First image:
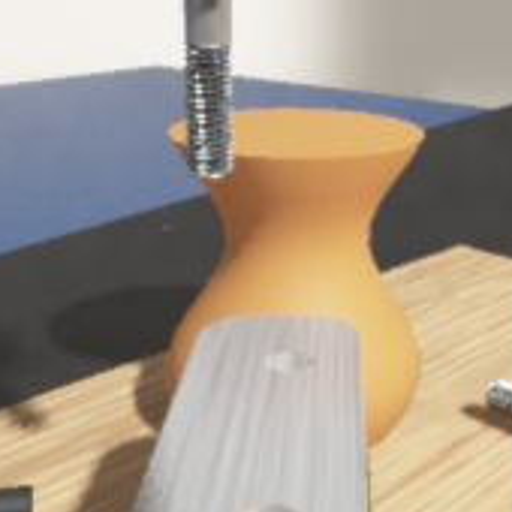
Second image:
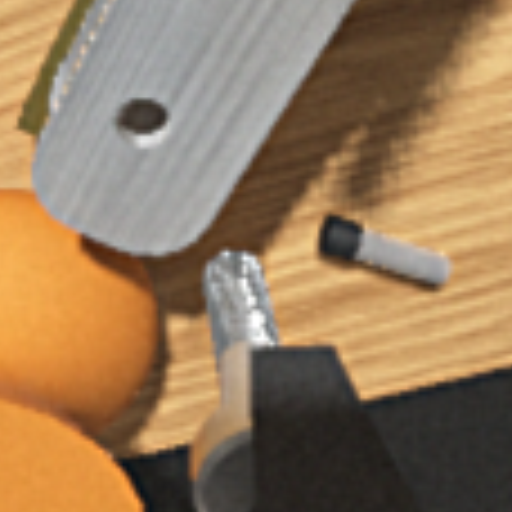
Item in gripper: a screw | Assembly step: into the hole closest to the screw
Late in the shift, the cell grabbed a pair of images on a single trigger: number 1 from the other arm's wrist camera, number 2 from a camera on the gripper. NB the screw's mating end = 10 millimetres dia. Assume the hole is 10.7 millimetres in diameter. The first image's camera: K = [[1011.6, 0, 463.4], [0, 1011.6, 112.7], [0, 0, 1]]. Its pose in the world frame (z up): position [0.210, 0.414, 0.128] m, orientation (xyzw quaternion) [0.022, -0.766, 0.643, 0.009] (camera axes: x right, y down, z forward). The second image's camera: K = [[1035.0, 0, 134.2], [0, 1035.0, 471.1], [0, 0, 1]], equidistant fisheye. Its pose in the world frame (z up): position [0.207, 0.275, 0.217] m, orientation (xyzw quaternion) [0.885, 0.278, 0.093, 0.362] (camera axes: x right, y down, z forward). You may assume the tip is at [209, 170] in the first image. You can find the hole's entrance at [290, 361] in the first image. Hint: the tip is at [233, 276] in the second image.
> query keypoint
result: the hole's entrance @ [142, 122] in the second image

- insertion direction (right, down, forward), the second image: [0.04, -0.69, 0.72]
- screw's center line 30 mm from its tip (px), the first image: [207, 32]
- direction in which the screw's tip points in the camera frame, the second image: [-0.01, -0.62, 0.79]
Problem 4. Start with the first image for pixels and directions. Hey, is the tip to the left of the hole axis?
yes
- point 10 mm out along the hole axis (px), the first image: [290, 318]
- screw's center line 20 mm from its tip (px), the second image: [245, 340]
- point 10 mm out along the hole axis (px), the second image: [140, 145]
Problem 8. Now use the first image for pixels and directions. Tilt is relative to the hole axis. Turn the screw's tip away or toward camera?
toward
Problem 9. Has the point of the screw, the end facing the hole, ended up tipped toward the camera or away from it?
Away from it
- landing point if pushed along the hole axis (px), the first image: [209, 363]
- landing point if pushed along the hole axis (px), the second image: [224, 156]
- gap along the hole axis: 43.5 mm
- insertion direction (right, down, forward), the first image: [-0.04, 0.98, 0.17]
